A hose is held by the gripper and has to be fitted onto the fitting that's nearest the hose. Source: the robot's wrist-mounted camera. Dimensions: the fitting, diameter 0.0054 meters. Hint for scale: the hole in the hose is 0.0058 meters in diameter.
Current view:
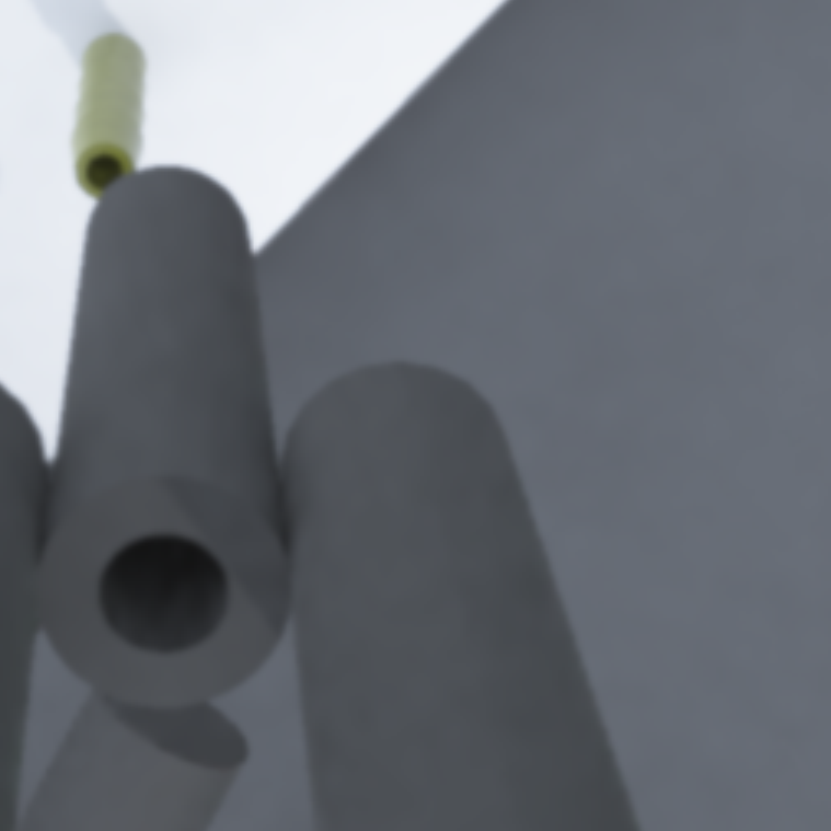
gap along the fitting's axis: 5 mm
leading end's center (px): (167, 244)
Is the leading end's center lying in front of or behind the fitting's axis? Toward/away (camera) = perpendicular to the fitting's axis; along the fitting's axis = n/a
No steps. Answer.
behind
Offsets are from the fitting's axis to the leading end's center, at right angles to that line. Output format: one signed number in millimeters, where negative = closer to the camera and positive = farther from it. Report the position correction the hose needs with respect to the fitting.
-3
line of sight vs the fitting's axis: 17°
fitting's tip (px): (104, 172)
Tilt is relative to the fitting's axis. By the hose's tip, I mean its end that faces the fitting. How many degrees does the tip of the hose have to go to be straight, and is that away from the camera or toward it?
2°, toward the camera
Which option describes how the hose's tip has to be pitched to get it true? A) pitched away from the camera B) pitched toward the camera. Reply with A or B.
B
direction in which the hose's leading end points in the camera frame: [0.00, -0.31, 0.95]
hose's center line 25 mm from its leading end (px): (166, 375)
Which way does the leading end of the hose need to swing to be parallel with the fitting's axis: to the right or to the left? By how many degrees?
0°
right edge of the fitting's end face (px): (135, 173)
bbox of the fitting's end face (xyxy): [73, 142, 135, 201]
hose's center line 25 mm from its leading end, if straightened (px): (167, 391)
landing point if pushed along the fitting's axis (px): (167, 217)
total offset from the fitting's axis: 5 mm
